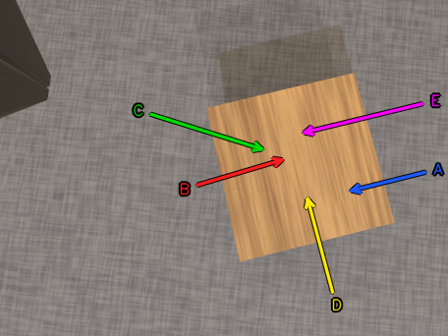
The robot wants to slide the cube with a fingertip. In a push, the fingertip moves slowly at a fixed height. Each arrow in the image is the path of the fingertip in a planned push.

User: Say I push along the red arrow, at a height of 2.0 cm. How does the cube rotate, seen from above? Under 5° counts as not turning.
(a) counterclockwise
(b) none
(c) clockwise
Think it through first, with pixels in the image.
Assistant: The push goes from [197, 184] to [281, 159].
In the image, it goes mostly right.
The center of mass is at [299, 169].
The push's line passes above the center of mass.
Pushing right, above the center of mass, turns it clockwise.
Answer: c
